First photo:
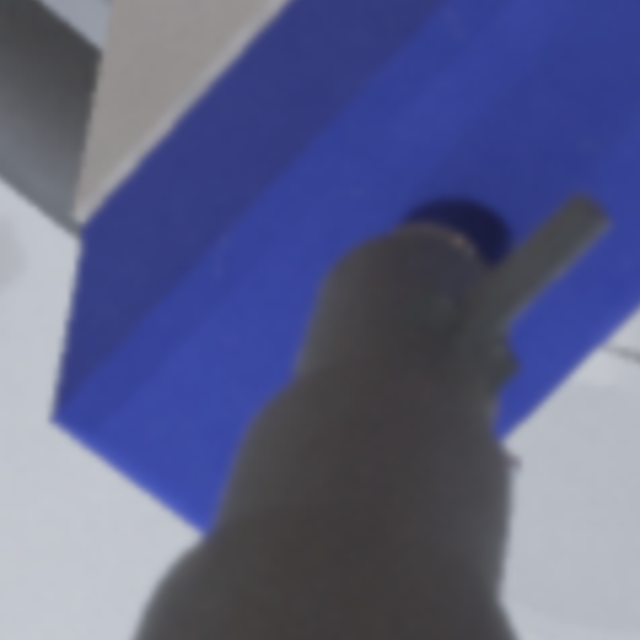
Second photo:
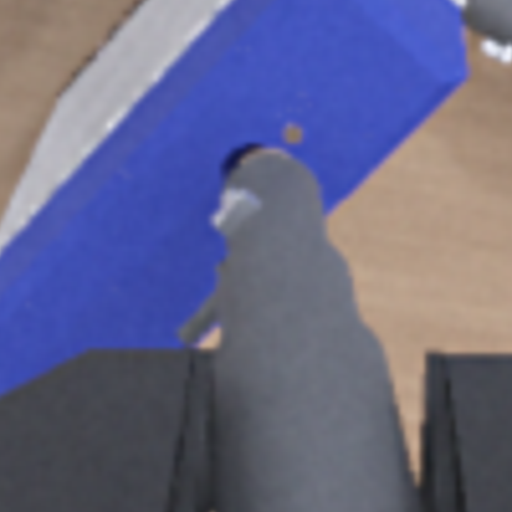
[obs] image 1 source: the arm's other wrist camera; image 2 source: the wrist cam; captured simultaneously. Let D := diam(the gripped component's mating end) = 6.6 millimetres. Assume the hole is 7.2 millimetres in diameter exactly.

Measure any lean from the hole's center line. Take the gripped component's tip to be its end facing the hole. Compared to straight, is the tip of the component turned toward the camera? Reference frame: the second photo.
Yes

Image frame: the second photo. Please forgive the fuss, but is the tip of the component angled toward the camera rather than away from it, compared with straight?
Yes

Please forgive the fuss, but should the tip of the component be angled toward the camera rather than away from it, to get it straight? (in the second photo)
No

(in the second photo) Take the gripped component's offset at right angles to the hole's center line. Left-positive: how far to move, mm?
2 mm

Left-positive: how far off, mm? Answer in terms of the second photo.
-2 mm

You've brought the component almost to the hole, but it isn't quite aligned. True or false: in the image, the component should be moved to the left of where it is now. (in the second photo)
True

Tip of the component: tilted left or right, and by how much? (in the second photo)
Left by 7°

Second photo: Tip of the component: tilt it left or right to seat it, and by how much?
Right by 7°

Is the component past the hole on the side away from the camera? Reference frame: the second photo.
No
